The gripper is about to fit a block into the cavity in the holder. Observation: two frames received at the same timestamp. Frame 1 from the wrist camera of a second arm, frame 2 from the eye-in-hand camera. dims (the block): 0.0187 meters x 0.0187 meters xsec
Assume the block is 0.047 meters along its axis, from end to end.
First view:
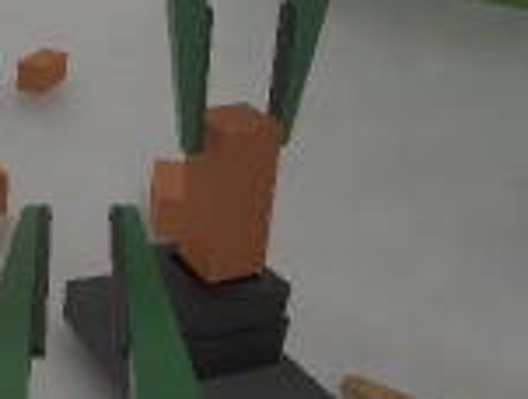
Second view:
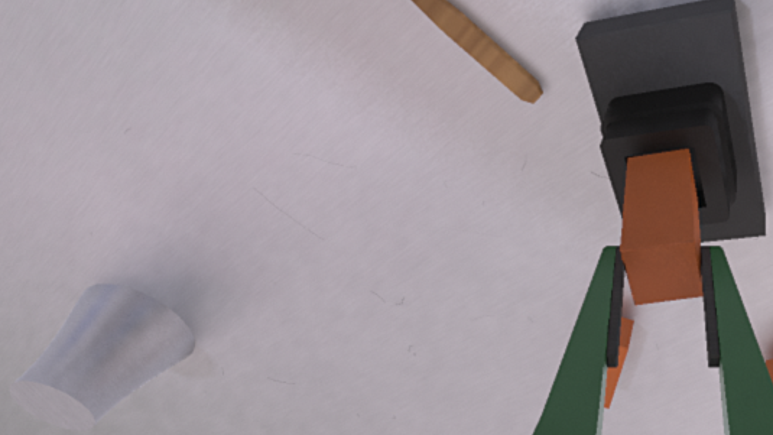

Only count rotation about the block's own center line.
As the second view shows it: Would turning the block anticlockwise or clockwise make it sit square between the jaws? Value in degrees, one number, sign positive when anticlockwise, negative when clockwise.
-10

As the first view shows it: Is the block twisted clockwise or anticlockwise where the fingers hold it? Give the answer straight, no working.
Anticlockwise

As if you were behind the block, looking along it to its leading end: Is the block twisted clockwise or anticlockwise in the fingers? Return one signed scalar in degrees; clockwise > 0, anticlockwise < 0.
-10

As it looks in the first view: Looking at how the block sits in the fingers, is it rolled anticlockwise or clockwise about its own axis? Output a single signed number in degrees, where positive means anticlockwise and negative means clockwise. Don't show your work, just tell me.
10
